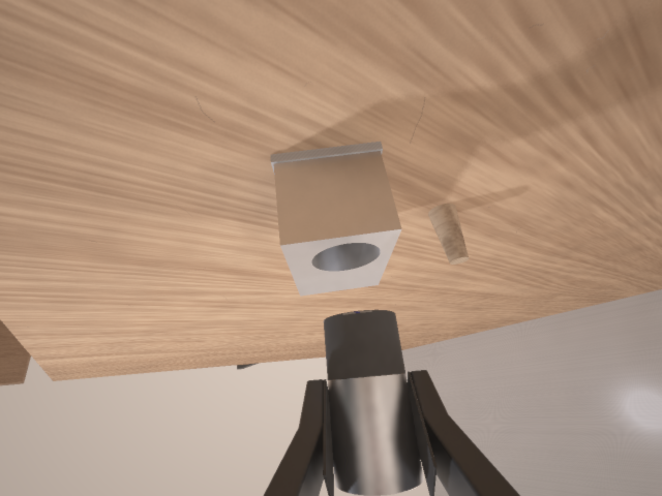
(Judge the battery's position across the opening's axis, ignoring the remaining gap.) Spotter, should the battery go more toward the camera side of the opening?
Yes

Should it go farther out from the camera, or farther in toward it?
Farther in toward the camera, 4.0 mm.

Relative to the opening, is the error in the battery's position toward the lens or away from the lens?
Away from the lens

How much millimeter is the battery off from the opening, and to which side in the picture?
1.1 mm to the right

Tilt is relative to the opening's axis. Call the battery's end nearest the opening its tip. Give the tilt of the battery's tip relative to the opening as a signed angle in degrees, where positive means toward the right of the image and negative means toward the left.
+3°

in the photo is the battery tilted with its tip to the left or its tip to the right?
right

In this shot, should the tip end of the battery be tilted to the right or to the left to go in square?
It should be tilted to the left.
